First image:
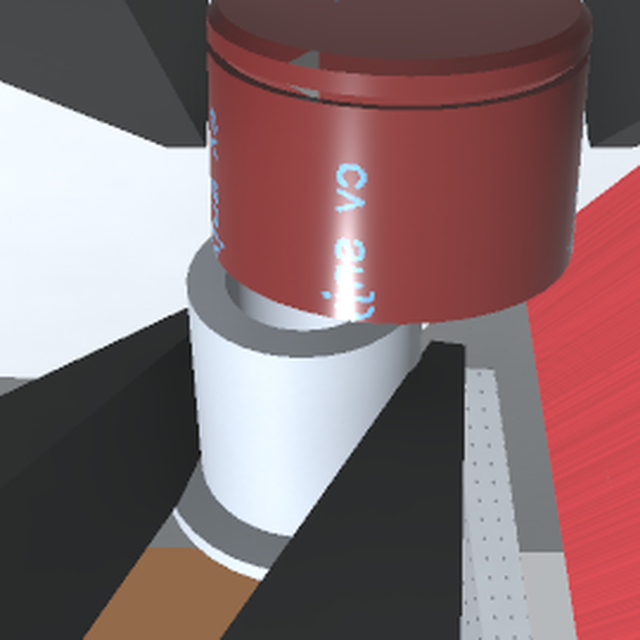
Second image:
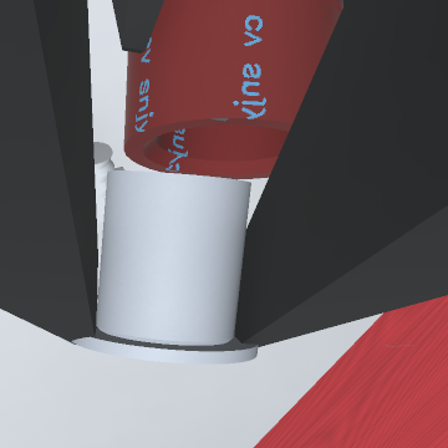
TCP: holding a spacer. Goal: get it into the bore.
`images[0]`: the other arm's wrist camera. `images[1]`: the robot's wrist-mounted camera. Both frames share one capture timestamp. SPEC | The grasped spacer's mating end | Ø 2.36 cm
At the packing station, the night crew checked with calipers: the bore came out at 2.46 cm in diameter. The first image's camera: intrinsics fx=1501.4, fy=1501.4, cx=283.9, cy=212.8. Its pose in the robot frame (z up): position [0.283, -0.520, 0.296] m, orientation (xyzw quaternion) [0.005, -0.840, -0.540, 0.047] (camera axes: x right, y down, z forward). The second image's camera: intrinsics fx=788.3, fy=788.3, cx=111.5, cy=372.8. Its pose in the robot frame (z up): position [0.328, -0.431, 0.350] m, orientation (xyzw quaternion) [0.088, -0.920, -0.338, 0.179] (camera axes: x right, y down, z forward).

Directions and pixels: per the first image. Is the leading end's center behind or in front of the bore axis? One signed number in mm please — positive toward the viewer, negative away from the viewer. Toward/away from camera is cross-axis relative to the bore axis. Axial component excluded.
-0.3
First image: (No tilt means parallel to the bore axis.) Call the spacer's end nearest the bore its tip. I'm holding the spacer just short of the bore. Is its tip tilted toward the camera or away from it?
Toward the camera.
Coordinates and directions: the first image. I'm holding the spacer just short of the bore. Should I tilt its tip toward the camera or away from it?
Away from the camera.
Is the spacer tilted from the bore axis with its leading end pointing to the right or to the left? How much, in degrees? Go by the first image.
1 degree left
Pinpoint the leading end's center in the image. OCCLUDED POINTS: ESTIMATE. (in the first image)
(304,276)
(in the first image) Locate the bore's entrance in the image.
(390,235)
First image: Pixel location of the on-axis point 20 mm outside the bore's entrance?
(385,409)
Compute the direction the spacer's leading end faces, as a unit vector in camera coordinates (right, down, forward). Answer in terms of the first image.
[-0.03, -0.79, -0.61]
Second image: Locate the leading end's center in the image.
(179,177)
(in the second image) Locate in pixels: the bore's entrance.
(228,152)
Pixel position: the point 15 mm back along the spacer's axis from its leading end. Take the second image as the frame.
(170,269)
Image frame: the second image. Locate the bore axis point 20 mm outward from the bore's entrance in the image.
(223,272)
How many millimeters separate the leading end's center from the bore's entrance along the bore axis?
4.9 mm
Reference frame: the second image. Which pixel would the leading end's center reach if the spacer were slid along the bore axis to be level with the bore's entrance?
(180,147)
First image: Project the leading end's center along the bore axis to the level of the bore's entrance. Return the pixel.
(304,232)
